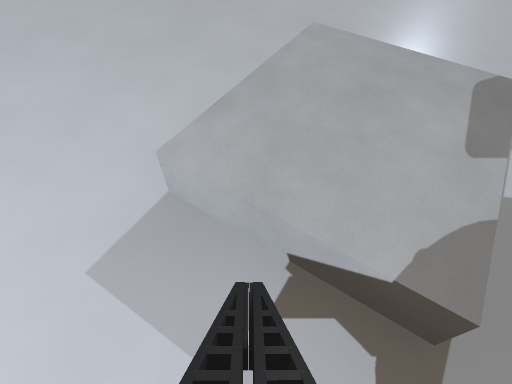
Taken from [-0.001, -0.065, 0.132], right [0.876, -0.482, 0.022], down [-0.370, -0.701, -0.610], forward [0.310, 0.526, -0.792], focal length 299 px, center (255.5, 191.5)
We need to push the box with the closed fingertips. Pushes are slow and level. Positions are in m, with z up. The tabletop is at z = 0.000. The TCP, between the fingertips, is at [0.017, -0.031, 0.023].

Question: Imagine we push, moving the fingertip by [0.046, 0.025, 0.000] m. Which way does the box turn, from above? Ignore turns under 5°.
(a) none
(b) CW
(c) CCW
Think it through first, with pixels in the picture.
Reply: The push goes from [248, 290] to [311, 195].
In the picture, it goes mostly up.
The center of mass is at [354, 132]. Projected to the push's height, it's at [358, 122].
The push's line passes through the center of mass.
Pushing up, through the center of mass, slides it with almost no turn.
Answer: a

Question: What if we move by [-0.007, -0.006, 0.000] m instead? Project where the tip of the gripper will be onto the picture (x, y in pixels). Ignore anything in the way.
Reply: [239, 315]

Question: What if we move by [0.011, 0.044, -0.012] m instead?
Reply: [226, 209]

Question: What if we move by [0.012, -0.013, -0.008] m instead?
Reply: [292, 314]
